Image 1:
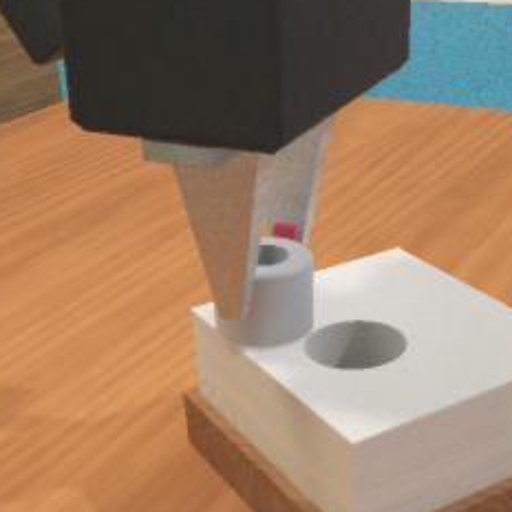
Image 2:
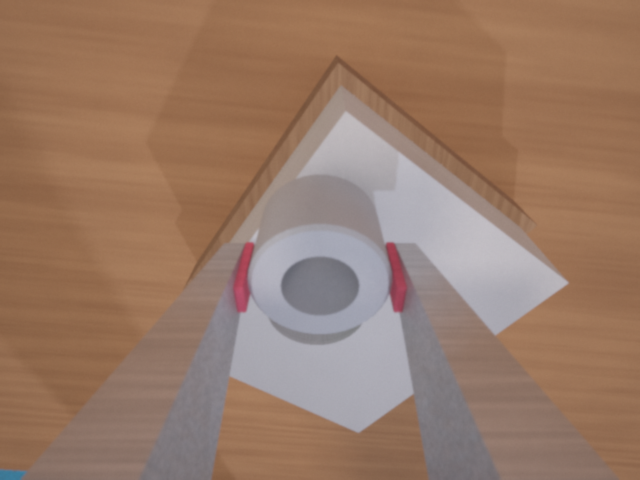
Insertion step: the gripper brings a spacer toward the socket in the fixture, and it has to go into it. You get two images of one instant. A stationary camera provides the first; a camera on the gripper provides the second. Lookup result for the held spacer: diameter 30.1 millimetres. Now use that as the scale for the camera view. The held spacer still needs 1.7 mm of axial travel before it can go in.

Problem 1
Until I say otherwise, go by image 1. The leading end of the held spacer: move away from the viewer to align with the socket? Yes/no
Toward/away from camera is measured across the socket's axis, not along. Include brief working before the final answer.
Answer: Image 1: leading end at (264, 323), socket at (355, 344)
Image 2: leading end at (320, 228), socket at (316, 310)
Let g be the gap along the axis, d the offset away from image 1's camera, and s the offset to the right in image 1
s ≈ -26.9 mm
In image 1 it looks 7.3 mm out along the axis: 0.88 g + 0.47 d + 0.02 s = 7.3
In image 2 it looks 0.3 mm across the axis (right is positive): 0.9 d + 0.45 s = 0.3
Solving: g = 1.5 mm, d = 13.8 mm
Final answer: No
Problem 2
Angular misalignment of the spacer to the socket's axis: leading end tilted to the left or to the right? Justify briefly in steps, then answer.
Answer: Leading end at (264, 323)
20 mm back along its center line: (262, 263)
If it were straight, that would be at (259, 263)
The difference has a component of 2.7 px to the right
At about 3.36 px/mm, that's 2.7 / 3.36 = 0.8 mm
Its tail end leans asin(0.8 / 20) = 2° that way, so its leading end points to the left
Final answer: Left
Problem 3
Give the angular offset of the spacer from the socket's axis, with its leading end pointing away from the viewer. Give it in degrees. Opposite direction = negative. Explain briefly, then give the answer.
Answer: If it were straight, the spacer would be seen about 63° from end-on
It's seen about 63° from end-on
Its tail end leans 63 - 63 = 0°
Final answer: 0
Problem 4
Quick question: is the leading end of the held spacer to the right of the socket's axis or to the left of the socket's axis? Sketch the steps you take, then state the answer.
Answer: Leading end at (264, 323), socket at (355, 344)
Gap along the axis ≈ 1.7 mm
Pushed straight in, it lands at (264, 328)
Its miss has a component of 89.4 px to the left
Scale that way ≈ 3.33 px/mm
Offset = 89.4 / 3.33 = 26.8 mm
Final answer: Left
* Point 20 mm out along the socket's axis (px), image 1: (352, 282)
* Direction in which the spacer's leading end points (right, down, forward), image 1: [0.00, 0.92, 0.39]
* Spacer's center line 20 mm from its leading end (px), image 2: (320, 278)
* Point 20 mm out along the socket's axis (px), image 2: (314, 363)
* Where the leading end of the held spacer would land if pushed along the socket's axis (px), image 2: (320, 224)
